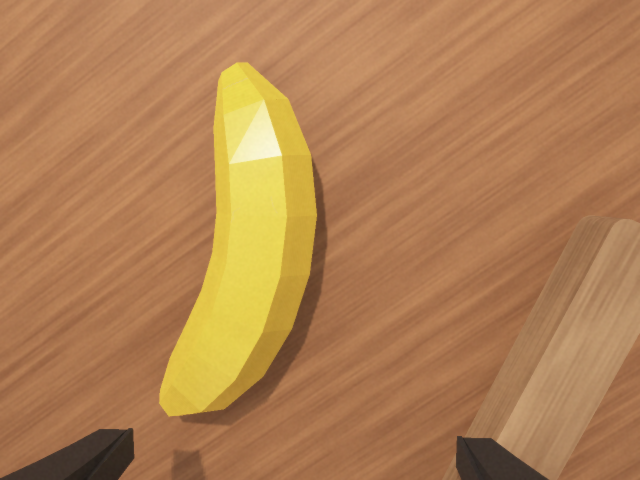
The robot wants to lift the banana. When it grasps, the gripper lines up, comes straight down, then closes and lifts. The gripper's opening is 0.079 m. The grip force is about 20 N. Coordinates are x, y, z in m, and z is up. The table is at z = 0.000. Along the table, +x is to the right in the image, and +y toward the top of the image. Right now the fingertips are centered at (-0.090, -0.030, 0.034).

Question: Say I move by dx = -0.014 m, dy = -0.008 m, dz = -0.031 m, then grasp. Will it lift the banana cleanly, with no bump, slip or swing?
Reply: No.

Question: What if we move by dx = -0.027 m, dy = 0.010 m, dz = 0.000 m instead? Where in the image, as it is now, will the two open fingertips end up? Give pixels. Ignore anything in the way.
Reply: (24, 403) and (344, 410)
